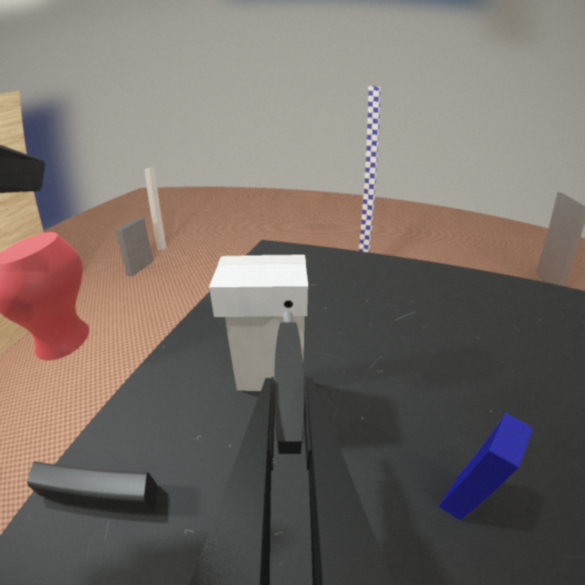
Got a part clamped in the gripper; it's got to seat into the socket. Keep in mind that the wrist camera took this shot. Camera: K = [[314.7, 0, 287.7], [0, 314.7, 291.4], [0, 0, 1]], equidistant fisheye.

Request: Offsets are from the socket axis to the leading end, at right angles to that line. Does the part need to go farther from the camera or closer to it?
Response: Farther from the camera, by 4 mm.

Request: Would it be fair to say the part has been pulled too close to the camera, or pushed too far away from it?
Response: pulled

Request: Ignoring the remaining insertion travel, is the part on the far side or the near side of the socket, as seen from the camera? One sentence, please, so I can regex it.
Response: It is on the near side.
